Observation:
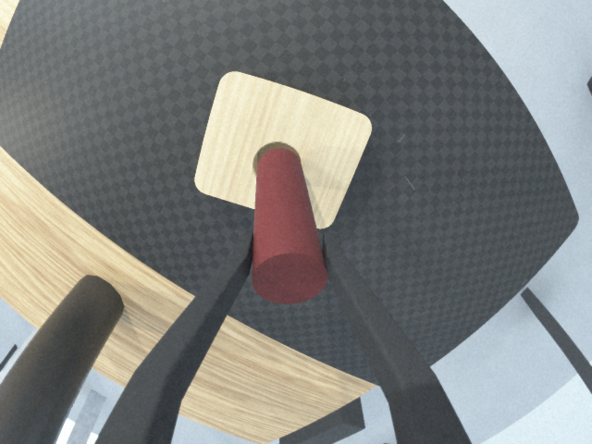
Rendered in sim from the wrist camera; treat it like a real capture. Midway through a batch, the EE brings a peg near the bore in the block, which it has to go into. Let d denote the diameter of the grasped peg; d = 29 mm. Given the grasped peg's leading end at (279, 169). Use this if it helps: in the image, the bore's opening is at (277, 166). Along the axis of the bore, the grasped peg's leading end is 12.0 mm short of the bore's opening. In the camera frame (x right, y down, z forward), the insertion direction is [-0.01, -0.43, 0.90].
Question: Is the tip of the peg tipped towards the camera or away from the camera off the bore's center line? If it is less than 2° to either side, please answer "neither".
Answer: towards

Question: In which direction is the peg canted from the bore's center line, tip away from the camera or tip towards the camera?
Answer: towards

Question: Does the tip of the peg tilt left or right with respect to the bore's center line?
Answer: left

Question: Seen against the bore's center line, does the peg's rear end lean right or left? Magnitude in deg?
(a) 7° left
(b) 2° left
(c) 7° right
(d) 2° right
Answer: c

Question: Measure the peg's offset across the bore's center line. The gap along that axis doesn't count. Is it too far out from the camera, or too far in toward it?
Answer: Too far in toward the camera, 1.7 mm.

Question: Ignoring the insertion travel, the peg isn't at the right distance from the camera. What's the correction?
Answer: Move it farther from the camera.

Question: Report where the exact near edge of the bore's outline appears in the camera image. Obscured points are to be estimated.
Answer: (282, 143)

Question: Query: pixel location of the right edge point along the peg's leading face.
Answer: (301, 172)

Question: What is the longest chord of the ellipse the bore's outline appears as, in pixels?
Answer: 48 px

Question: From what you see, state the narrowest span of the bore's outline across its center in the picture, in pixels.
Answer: 46 px

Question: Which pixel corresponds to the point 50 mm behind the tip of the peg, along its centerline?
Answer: (283, 212)

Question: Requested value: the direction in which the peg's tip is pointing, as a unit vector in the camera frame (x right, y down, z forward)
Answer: [-0.09, -0.59, 0.80]

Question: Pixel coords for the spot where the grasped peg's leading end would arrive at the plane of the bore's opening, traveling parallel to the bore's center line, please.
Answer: (280, 164)
